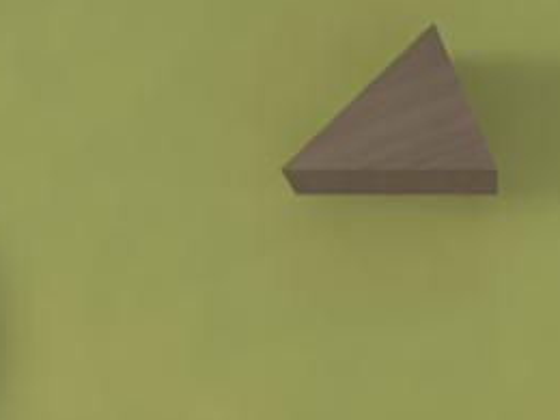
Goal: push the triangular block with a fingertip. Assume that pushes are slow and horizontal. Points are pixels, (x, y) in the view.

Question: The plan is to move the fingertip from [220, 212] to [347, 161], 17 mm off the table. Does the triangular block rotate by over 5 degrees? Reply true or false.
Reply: false
